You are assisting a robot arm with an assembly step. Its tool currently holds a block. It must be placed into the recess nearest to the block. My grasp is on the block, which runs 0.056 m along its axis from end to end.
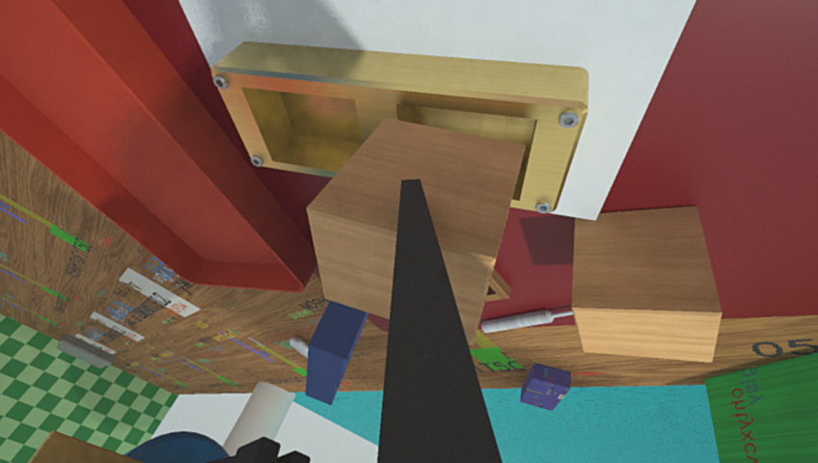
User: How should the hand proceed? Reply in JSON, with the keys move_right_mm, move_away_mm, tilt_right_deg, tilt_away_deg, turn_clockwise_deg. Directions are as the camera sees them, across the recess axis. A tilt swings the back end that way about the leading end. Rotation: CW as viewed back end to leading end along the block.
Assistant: {"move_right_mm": 2.3, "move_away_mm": -2.3, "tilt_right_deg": 4, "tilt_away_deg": 7, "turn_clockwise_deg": -3}
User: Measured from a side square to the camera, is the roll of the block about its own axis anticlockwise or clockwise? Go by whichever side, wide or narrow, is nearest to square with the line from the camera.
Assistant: Anticlockwise
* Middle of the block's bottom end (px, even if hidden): (448, 175)
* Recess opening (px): (461, 155)
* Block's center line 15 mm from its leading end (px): (436, 198)
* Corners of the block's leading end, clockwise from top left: (388, 119), (523, 145), (502, 226), (389, 198)
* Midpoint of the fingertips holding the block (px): (412, 236)
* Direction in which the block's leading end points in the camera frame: [0.34, -0.64, 0.69]
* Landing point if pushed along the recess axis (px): (454, 157)
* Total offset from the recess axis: 3.2 mm
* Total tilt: 8°
